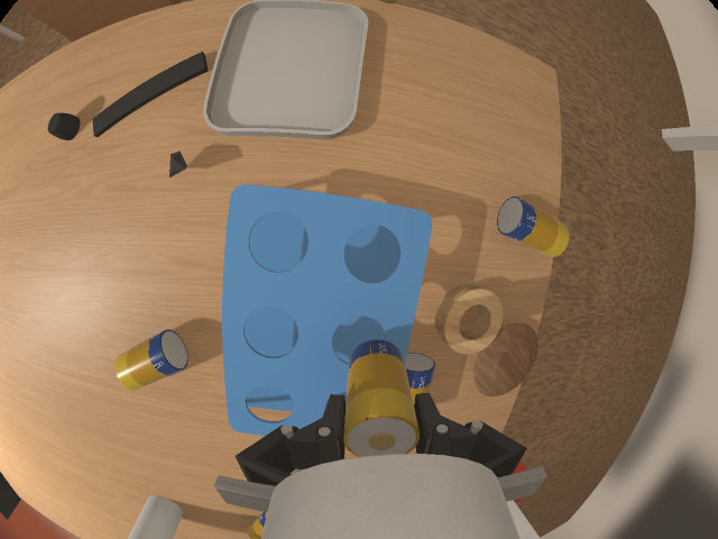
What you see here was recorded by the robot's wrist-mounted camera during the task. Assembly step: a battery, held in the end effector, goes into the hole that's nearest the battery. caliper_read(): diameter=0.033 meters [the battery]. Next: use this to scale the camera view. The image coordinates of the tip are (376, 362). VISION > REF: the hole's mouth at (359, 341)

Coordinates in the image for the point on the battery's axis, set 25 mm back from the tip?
(378, 389)
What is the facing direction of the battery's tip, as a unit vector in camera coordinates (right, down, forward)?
[0.00, -0.33, 0.94]
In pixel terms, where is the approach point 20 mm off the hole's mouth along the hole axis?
(365, 356)
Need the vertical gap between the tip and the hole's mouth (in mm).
9.7
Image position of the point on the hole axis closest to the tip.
(361, 348)
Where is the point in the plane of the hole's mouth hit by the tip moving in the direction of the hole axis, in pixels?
(373, 355)
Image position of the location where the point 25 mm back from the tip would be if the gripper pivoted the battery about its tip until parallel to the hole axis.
(386, 385)
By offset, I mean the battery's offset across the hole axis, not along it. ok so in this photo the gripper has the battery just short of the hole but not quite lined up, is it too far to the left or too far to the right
too far to the right
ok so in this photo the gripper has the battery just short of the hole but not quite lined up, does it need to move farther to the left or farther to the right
farther to the left
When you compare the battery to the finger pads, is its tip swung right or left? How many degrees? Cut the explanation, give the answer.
0°
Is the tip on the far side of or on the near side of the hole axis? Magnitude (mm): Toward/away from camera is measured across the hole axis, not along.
12.7 mm to the far side
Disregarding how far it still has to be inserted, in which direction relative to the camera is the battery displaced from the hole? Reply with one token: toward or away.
away
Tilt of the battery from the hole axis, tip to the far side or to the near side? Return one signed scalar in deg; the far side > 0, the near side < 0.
-2
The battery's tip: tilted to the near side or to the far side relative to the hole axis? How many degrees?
2° to the near side
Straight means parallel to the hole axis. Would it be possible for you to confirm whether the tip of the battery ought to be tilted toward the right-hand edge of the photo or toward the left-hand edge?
It ought to be tilted toward the left-hand edge.
